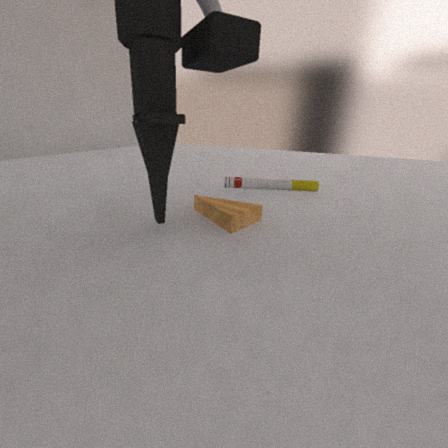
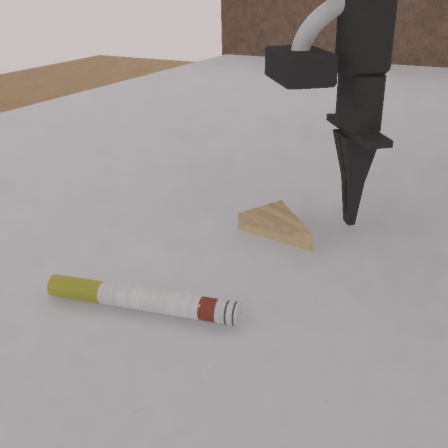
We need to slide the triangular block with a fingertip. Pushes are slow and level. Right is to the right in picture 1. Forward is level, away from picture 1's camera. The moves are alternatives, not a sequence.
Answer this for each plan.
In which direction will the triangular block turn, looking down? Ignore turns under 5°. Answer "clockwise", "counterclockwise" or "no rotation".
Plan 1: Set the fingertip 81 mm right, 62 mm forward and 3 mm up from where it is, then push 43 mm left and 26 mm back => counterclockwise
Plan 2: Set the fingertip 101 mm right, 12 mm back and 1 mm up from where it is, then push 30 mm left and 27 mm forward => no rotation
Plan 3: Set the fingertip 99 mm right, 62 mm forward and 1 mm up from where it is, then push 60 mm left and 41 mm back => counterclockwise
